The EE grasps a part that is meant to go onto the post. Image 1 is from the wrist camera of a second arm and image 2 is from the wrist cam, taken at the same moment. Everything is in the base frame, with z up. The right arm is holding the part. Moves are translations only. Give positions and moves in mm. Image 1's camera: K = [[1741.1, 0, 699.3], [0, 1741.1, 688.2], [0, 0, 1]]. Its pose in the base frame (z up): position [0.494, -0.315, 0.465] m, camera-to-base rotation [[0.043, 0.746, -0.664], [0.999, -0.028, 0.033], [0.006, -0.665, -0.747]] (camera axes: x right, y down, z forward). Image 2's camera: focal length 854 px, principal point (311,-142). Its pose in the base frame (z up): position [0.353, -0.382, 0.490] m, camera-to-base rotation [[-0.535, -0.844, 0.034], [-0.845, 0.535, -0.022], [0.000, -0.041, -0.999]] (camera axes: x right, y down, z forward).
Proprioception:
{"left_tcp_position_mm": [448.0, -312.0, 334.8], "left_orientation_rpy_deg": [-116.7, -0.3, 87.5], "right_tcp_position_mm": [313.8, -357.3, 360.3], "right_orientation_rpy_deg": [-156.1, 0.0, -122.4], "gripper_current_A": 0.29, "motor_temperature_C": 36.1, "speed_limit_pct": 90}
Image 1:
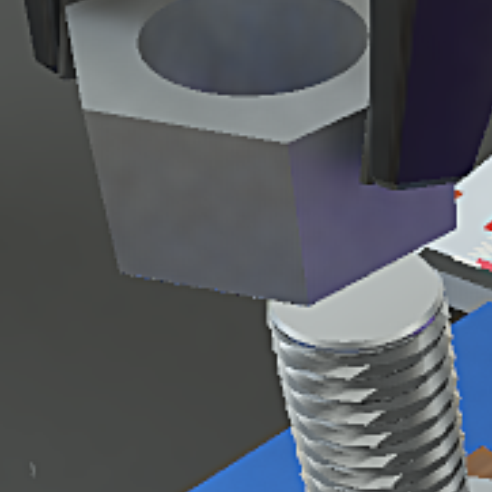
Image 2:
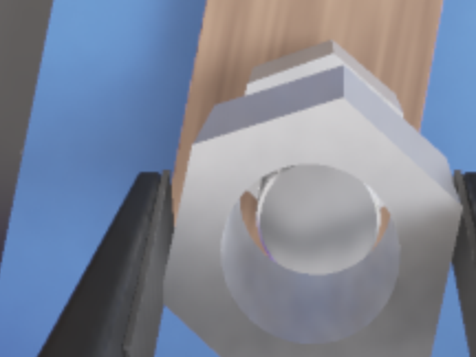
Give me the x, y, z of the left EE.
[448.0, -312.0, 334.8]

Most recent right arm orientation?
[-156.1, 0.0, -122.4]

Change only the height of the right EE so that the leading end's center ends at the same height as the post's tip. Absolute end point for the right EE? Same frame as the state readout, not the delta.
[313.8, -357.3, 340.2]
